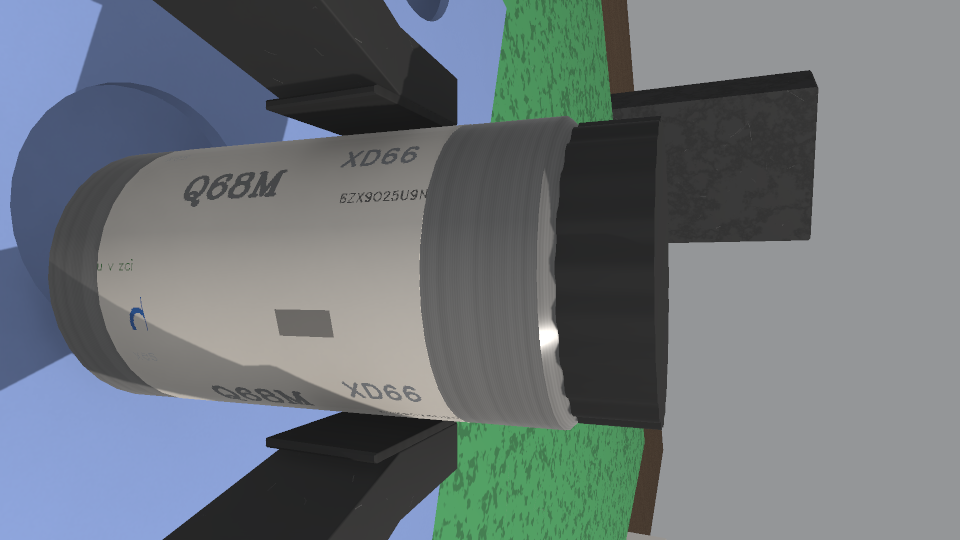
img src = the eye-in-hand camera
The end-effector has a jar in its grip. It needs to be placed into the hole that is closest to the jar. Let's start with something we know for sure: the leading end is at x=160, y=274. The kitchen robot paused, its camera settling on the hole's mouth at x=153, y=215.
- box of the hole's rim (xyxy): [10, 82, 249, 344]
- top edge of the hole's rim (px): x=145, y=85
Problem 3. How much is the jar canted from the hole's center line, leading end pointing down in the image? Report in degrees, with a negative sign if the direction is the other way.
0
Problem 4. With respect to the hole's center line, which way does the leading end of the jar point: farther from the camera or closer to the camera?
closer
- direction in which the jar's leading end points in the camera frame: [-0.94, 0.00, 0.33]
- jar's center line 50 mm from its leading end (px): x=368, y=273
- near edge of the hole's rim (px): x=10, y=212
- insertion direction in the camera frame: [-0.92, 0.00, 0.40]
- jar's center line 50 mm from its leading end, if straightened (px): x=356, y=274
